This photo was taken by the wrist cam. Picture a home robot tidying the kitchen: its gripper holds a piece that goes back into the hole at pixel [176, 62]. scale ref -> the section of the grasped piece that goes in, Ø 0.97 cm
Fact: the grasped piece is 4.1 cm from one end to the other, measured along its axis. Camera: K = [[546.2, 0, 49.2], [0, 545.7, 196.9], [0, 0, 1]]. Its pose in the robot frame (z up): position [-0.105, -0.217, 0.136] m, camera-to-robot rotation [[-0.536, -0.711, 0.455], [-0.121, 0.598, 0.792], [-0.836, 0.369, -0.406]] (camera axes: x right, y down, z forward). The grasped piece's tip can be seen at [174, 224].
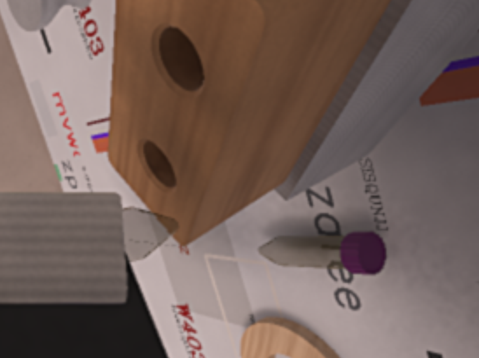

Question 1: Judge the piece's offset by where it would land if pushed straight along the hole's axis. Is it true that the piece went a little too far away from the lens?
Yes
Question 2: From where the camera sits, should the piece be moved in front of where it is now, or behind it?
in front
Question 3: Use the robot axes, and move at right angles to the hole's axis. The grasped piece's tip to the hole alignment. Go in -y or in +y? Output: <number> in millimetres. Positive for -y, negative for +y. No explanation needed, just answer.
24
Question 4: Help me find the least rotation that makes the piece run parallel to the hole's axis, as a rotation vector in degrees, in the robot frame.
[-19, -11, 2]
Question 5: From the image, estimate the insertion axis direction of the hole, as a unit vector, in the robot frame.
[0.00, -0.21, -0.98]
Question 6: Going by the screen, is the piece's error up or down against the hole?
The error is down on the screen.
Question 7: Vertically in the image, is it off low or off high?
Low
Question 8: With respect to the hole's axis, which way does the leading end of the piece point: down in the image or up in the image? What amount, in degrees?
18 deg down
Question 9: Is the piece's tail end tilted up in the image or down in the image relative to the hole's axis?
up
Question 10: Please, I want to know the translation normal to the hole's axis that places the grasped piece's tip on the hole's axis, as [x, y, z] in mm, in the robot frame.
[15.2, -24.2, 5.3]
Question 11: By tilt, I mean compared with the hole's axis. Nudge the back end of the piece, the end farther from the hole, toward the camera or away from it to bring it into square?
Away from it
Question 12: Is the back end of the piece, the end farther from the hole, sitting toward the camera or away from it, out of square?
Toward the camera
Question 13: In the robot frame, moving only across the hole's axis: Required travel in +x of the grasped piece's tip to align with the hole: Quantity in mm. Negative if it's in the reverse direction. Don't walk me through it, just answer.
15
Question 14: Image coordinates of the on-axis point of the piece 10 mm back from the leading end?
[129, 234]
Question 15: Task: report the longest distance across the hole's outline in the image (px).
70
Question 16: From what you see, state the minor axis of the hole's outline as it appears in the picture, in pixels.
37
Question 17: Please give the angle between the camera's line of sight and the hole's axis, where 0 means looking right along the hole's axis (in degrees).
59
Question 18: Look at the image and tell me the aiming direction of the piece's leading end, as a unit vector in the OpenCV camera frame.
[0.91, -0.15, 0.40]
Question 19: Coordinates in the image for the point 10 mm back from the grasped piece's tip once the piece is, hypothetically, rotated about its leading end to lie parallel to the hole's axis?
[131, 252]
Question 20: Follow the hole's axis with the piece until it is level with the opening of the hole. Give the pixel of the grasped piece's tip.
[209, 203]
